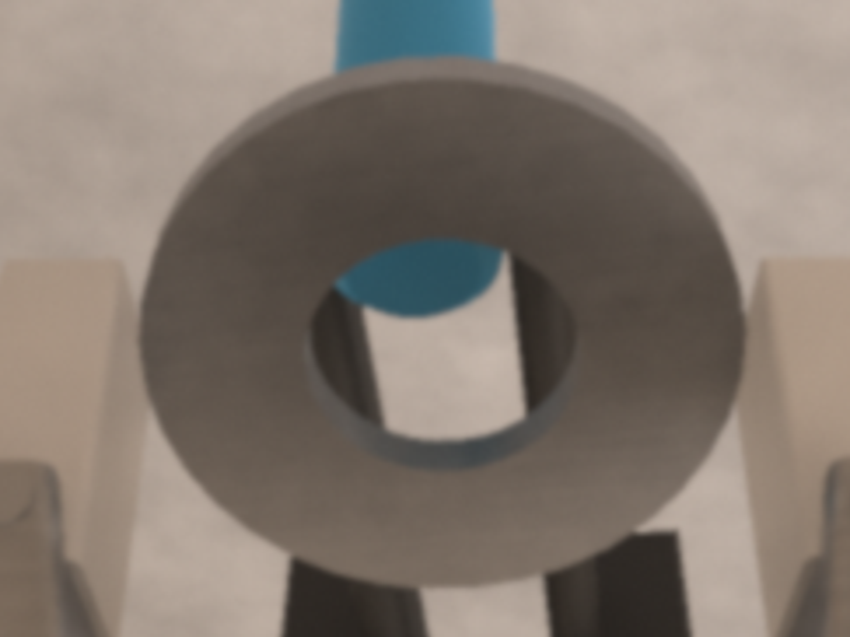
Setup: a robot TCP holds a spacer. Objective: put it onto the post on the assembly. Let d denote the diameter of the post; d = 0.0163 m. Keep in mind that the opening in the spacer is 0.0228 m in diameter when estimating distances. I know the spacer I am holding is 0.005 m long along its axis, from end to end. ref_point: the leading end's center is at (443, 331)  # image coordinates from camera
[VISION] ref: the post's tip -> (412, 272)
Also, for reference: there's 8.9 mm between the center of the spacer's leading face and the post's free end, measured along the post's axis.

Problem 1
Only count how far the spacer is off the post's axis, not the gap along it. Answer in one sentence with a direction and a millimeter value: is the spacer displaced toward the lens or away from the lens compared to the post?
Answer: It is displaced 2.1 mm toward the lens.
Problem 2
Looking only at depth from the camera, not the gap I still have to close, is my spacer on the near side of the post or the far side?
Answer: It's on the near side.
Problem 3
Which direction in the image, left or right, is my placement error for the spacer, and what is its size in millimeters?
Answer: Right, 2.7 mm
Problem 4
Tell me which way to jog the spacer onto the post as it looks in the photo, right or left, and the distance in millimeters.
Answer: Left, 2.7 millimeters
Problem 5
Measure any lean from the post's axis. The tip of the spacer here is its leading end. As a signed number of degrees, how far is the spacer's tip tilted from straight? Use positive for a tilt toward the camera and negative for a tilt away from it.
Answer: -16°
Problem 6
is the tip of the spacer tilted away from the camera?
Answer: yes
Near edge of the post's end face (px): (412, 223)
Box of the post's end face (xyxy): [344, 223, 481, 318]
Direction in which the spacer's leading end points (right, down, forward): [-0.02, -0.56, 0.83]
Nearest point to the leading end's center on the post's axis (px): (411, 347)
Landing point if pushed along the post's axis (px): (443, 256)
